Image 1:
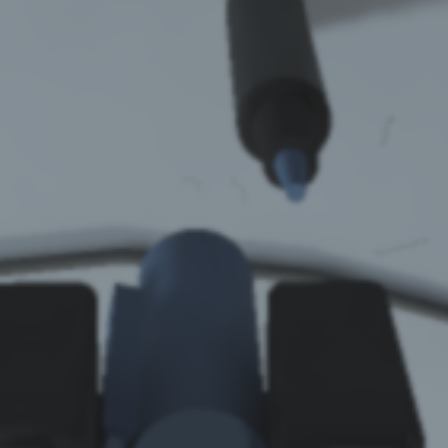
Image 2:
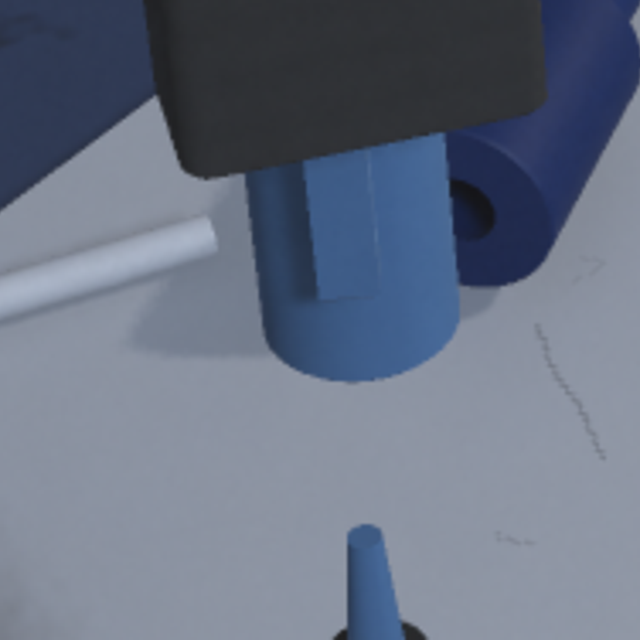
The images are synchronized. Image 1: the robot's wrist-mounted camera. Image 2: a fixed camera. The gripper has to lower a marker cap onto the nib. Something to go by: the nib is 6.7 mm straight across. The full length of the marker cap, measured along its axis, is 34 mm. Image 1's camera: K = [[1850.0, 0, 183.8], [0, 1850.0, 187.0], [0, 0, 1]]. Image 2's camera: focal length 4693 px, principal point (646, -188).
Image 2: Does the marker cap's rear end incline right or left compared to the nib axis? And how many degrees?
0 degrees
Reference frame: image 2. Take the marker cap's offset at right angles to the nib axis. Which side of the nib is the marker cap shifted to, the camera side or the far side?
The camera side, 10.0 mm.
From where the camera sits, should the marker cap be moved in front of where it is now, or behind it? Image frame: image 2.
behind
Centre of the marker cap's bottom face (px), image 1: (195, 280)
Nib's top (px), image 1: (296, 193)
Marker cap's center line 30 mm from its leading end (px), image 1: (199, 444)
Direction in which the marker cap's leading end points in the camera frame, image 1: [0.00, -0.34, 0.94]
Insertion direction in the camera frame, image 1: [0.00, -0.34, 0.94]
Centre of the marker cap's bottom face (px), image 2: (362, 322)
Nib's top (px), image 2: (364, 536)
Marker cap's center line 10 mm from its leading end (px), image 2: (345, 164)
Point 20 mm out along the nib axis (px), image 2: (332, 249)
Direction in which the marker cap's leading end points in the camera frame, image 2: [0.05, 0.84, 0.54]
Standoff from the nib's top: 22.8 mm
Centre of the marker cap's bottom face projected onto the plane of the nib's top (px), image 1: (193, 190)
